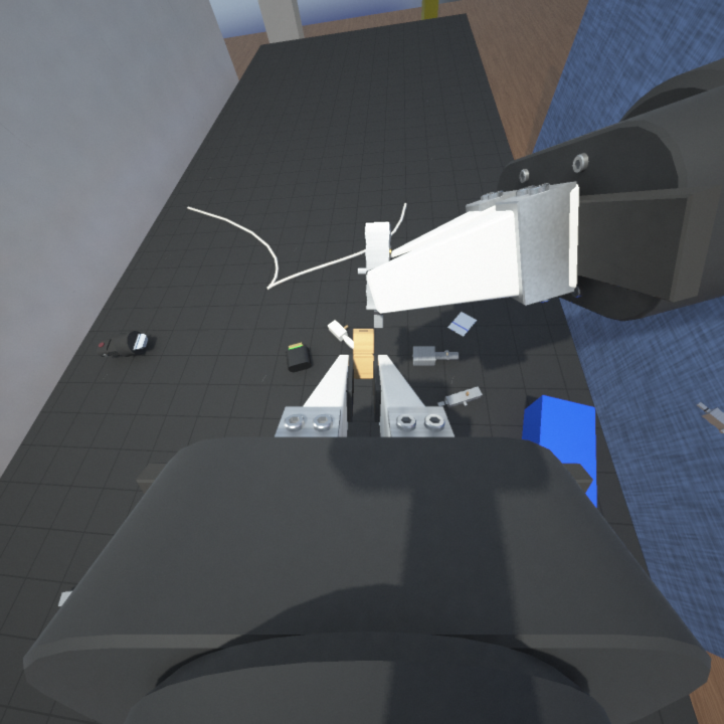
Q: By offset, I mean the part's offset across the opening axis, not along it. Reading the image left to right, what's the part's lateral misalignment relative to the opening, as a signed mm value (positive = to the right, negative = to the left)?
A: +6.9 mm
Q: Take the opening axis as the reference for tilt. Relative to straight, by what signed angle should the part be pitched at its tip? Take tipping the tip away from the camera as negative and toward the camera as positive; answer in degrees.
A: -4°
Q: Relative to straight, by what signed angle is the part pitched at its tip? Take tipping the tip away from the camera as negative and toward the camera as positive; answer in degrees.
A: +4°
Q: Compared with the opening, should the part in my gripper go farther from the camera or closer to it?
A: It should go farther from the camera.
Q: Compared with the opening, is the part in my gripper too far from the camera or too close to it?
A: It's too close to the camera.
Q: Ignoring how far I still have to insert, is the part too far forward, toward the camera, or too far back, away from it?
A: It's too far forward.
